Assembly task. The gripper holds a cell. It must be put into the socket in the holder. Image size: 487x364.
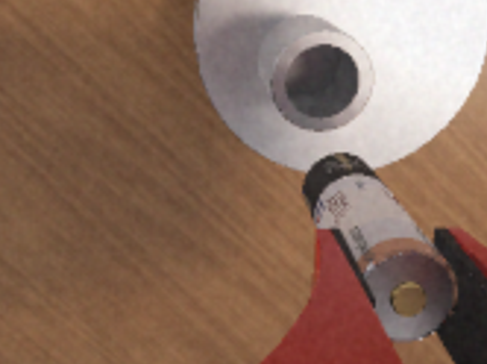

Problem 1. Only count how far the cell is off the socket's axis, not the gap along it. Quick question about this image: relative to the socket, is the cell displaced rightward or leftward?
It's displaced rightward.
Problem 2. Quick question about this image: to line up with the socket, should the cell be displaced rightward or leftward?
It should be displaced leftward.
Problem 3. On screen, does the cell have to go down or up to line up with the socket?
Up
